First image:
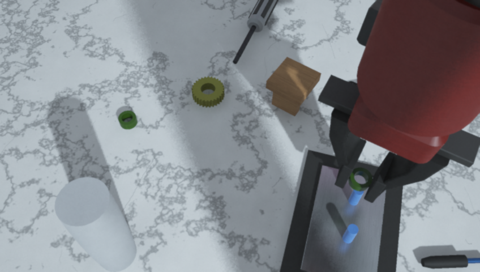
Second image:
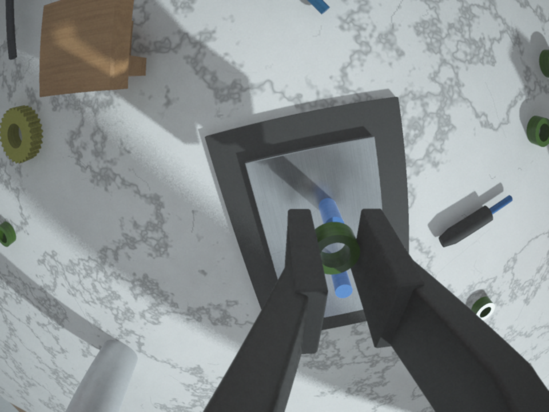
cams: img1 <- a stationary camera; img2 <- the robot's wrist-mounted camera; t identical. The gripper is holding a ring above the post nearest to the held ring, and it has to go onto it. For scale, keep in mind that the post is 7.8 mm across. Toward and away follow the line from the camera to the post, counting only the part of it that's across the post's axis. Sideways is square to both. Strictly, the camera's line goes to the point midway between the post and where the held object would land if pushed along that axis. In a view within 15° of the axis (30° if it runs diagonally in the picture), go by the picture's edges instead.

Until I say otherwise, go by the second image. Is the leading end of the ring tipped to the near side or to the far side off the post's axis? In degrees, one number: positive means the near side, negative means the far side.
6
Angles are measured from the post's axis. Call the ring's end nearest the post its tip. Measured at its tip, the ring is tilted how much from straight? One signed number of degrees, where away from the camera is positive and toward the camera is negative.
-6°
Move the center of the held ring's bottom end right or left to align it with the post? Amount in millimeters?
right, 2.8 mm
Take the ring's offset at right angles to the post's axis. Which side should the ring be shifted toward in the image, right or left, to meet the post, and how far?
Right, 2.8 mm
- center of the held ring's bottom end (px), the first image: [358, 181]
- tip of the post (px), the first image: [358, 190]
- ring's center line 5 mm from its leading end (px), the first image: [360, 178]
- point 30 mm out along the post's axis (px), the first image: [368, 171]
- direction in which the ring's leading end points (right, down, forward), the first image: [0.02, 0.47, 0.88]
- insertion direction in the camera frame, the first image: [-0.01, 0.56, 0.83]
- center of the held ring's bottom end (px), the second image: [331, 241]
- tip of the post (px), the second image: [334, 226]
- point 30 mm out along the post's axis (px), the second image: [350, 273]
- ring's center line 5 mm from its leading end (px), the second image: [334, 250]
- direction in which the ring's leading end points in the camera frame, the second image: [-0.02, -0.49, 0.87]
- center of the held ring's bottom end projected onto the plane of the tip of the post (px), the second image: [326, 225]
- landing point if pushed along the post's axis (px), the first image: [355, 188]
